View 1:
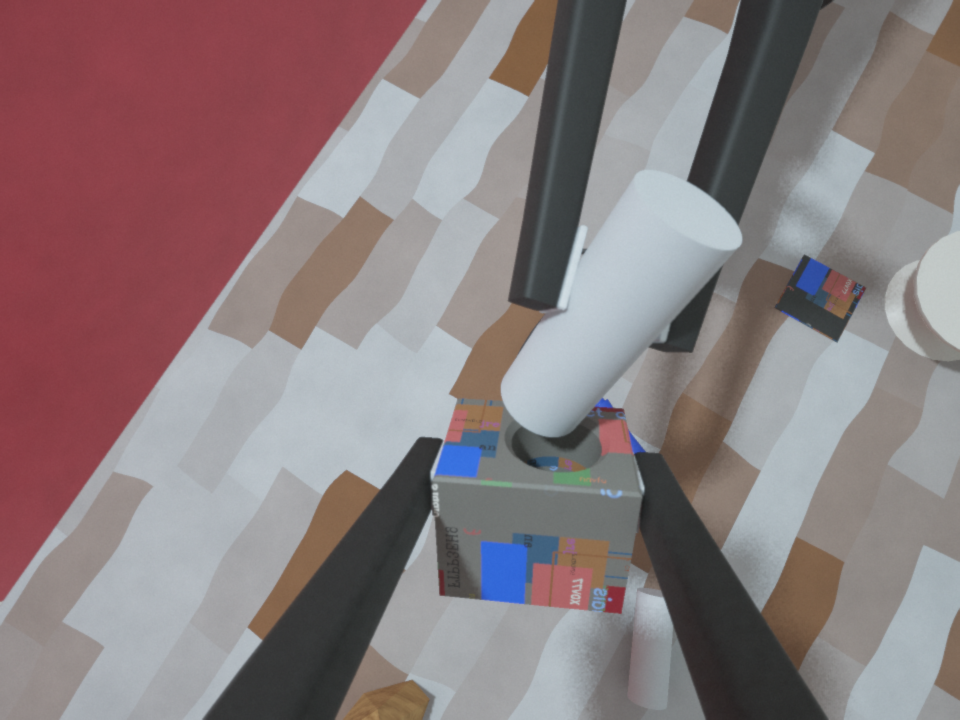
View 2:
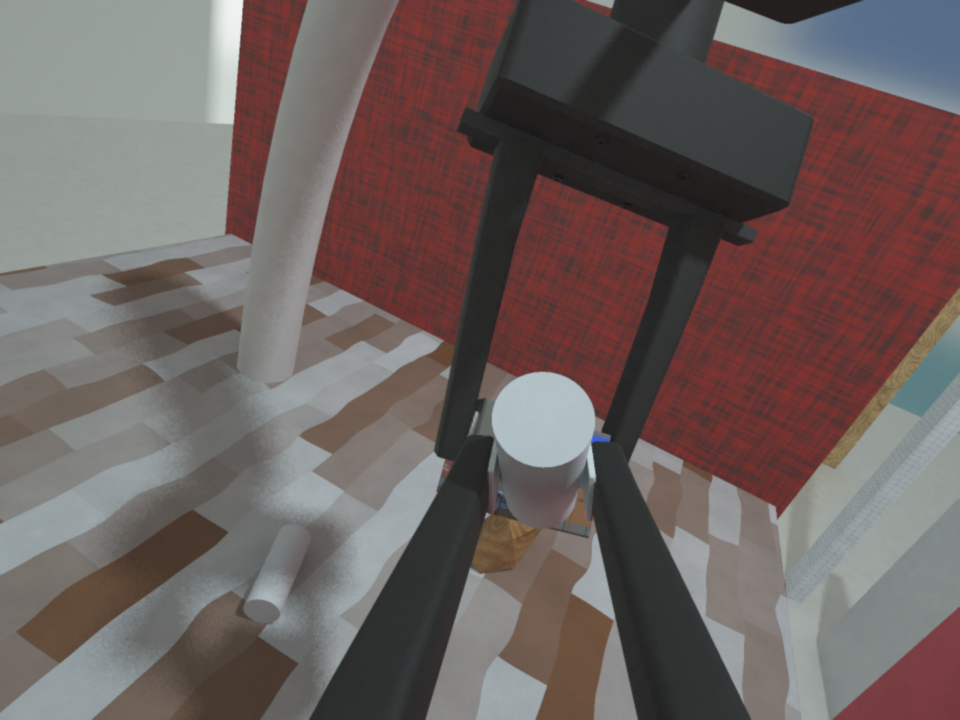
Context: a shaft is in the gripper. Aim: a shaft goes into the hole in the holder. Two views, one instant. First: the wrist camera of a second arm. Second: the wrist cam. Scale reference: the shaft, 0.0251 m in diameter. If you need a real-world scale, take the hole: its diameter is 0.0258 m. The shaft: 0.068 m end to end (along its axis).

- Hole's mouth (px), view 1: [556, 438]
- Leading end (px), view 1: [540, 399]
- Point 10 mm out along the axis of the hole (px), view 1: [558, 408]
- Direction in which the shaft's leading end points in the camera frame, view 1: [-0.36, 0.62, 0.69]
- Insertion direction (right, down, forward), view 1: [0.00, 0.88, 0.47]
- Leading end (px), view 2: [540, 492]
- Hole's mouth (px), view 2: [524, 468]
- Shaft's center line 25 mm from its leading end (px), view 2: [541, 470]
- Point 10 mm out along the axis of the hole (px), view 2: [533, 470]
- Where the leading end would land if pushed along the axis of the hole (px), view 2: [532, 489]
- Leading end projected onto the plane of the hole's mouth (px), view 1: [539, 423]
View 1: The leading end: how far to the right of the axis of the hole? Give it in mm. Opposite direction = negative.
-5
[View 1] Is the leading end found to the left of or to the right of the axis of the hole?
Left
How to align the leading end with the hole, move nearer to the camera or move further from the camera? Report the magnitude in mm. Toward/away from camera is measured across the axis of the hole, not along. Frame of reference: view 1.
7 mm nearer
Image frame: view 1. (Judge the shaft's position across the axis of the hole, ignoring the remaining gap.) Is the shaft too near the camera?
No
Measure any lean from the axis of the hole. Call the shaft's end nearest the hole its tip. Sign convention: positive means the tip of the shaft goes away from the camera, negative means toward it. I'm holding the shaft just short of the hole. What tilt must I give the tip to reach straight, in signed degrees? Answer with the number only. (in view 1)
-17
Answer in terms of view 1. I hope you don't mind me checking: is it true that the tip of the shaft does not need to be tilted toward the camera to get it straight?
No
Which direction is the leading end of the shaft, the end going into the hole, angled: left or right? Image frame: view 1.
left
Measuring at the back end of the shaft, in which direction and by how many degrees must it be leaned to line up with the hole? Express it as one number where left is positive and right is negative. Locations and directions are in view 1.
+24°
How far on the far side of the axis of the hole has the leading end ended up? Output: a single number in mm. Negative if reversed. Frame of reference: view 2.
5
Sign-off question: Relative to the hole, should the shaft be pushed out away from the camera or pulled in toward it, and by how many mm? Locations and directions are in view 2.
In toward the camera, 5 mm
